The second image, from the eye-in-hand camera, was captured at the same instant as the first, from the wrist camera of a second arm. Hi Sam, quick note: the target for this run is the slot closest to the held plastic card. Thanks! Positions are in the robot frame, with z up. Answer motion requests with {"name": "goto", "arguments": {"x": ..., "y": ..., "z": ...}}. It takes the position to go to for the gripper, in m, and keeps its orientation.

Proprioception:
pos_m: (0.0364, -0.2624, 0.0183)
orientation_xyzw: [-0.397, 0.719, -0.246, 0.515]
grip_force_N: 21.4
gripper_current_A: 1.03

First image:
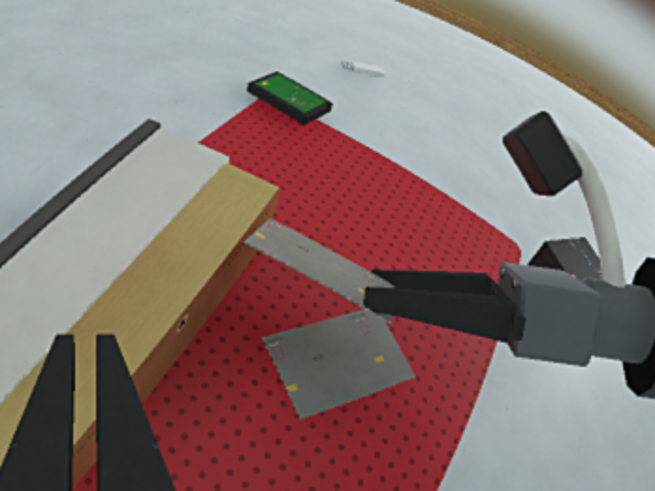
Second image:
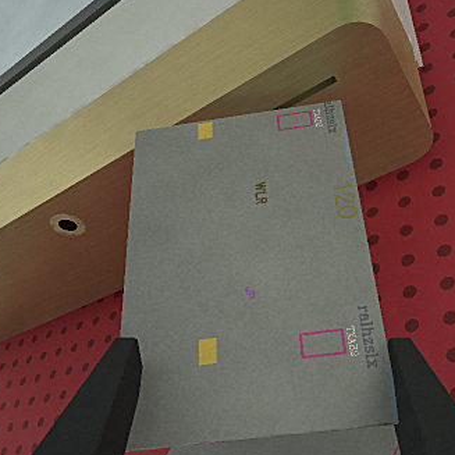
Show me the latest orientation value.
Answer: [-0.397, 0.719, -0.246, 0.515]

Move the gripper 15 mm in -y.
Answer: {"name": "goto", "arguments": {"x": 0.0364, "y": -0.2774, "z": 0.0183}}
